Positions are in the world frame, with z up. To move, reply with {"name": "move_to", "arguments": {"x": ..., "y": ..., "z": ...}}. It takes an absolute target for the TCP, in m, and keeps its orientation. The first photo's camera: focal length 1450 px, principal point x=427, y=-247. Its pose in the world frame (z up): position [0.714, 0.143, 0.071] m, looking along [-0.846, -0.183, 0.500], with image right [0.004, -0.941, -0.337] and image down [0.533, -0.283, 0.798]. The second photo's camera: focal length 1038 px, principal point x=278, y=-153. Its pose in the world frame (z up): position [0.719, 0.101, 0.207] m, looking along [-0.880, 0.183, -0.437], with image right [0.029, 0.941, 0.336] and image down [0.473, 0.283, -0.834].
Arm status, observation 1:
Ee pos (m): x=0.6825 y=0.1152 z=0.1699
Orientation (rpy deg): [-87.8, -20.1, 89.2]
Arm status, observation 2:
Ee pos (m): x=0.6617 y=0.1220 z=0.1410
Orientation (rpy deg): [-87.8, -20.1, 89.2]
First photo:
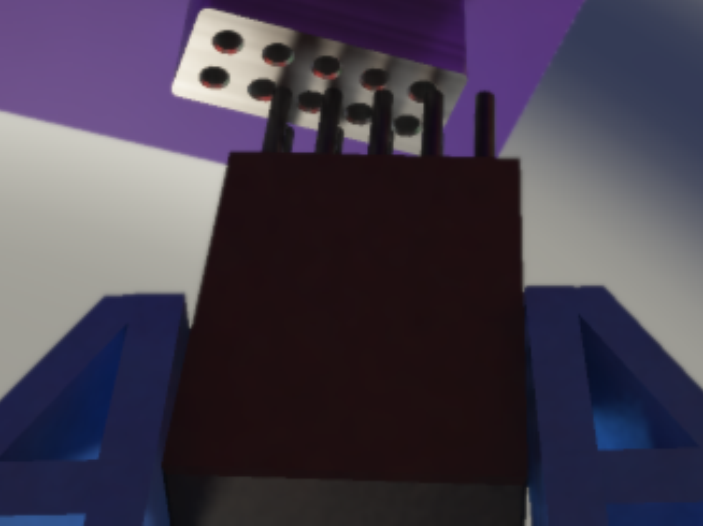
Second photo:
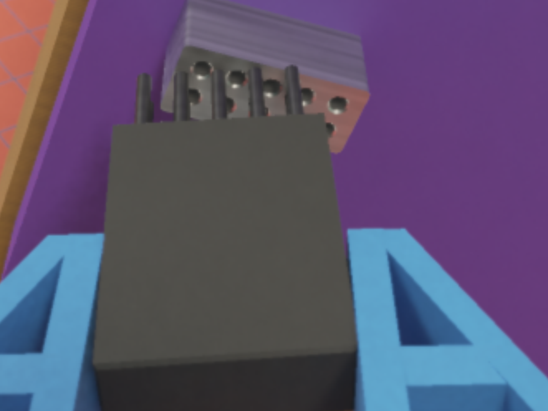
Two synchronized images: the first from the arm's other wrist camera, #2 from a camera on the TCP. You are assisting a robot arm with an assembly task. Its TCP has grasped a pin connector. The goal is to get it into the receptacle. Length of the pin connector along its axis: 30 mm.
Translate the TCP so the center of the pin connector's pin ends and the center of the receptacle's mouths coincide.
{"name": "move_to", "arguments": {"x": 0.6611, "y": 0.1270, "z": 0.1403}}
